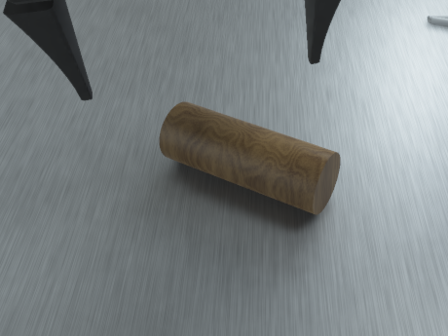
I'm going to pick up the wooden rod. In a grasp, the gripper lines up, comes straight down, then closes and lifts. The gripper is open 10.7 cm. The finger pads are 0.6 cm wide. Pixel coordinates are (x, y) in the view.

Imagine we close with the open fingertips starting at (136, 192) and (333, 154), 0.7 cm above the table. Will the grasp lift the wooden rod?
No
